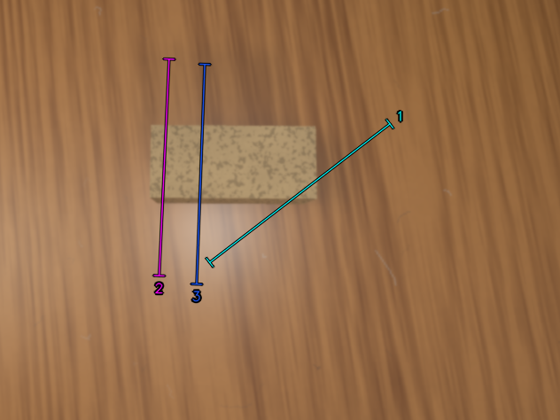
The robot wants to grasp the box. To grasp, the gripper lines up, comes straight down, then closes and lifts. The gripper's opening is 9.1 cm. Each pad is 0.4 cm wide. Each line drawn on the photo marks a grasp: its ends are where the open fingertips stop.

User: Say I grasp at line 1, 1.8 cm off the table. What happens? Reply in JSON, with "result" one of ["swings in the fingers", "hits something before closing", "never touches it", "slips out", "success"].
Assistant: {"result": "slips out"}
